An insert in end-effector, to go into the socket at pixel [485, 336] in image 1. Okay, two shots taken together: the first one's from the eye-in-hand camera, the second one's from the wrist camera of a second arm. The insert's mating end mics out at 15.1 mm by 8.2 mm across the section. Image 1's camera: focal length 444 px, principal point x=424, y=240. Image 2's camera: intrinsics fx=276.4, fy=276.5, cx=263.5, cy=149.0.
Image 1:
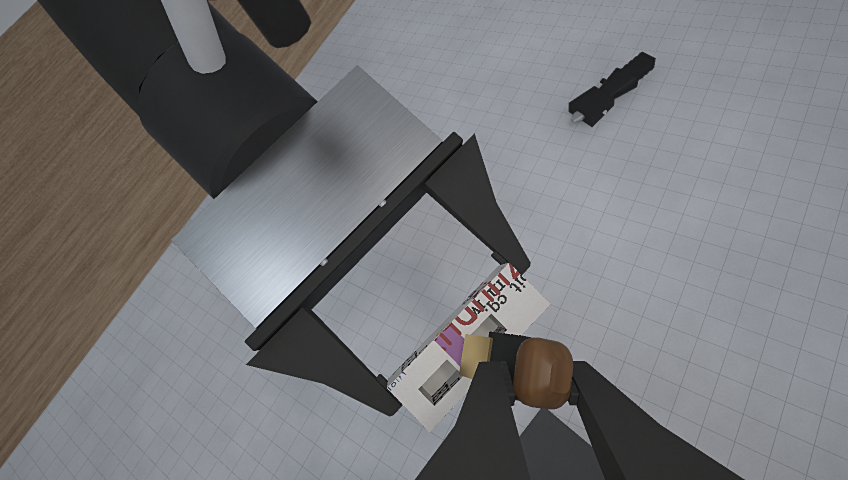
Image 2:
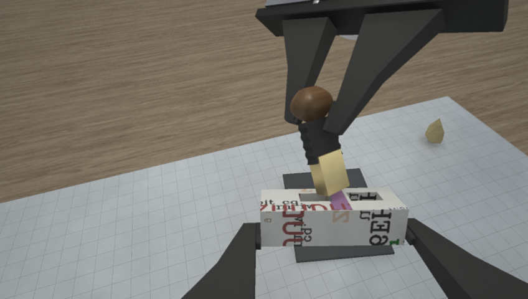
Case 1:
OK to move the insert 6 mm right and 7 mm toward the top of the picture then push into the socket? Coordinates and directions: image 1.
No. Swing the insert's tail end 18 degrees left, pivoting on its tip. Roll it 34 degrees clockwise, as seen from its tail end. Then make that move, and guide it straight in.
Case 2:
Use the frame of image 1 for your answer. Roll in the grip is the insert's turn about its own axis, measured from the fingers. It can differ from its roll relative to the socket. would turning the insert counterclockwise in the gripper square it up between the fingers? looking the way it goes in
yes
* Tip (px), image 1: x=471, y=355
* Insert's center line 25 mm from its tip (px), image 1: x=506, y=364
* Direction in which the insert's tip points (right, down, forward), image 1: [-0.36, 0.13, 0.92]
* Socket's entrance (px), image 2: x=315, y=197
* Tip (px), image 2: x=333, y=190
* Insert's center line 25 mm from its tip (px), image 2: x=321, y=142
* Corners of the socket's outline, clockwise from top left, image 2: x=298, y=193, x=329, y=192, x=332, y=201, x=300, y=201
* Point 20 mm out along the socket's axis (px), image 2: x=316, y=159
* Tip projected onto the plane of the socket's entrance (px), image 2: x=333, y=196
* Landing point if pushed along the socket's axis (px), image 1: x=470, y=354
